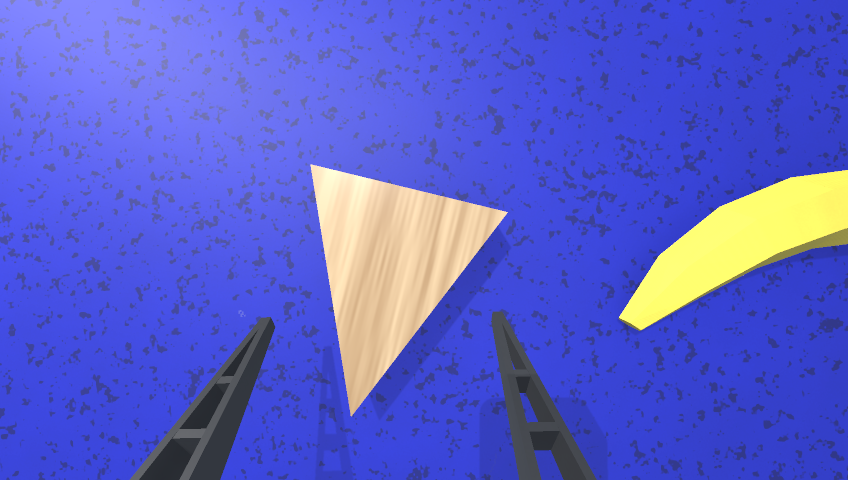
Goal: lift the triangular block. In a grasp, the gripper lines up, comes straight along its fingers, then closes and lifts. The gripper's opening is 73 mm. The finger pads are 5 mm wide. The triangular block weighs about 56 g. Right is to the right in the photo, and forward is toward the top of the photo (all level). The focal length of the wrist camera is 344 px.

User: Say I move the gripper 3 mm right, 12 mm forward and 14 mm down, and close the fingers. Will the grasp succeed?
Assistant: No.

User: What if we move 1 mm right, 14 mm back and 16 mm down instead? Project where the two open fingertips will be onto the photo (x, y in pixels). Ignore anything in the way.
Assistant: [293, 351] and [485, 346]

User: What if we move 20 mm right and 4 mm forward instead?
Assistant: [332, 309] and [551, 303]
